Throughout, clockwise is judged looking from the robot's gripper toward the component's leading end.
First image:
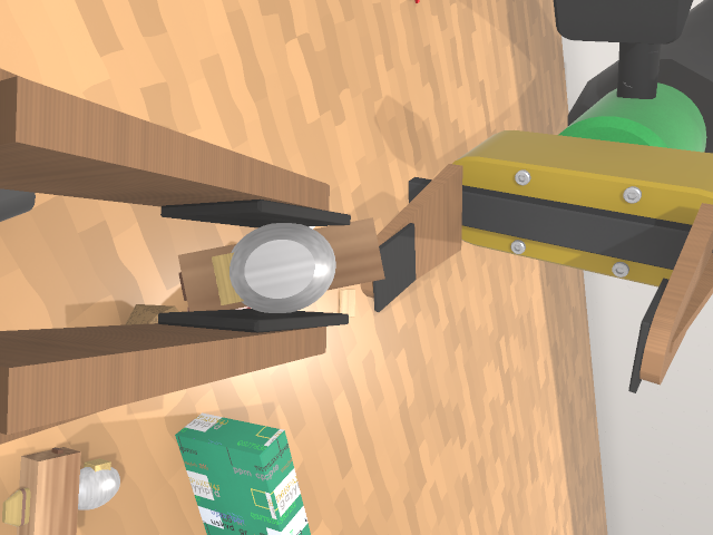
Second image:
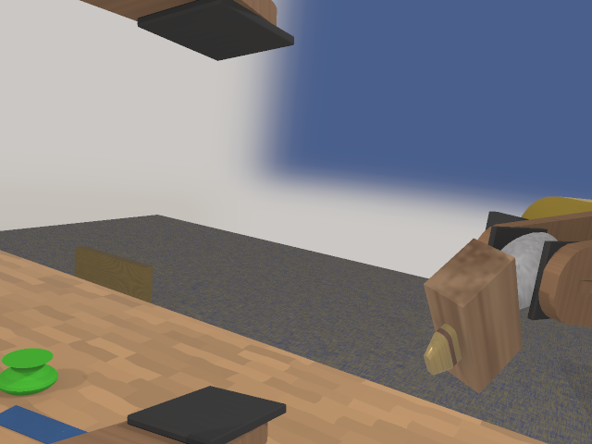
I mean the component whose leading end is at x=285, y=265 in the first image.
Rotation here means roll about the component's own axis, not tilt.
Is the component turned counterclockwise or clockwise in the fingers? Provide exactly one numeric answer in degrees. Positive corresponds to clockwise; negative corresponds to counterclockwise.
-12.5
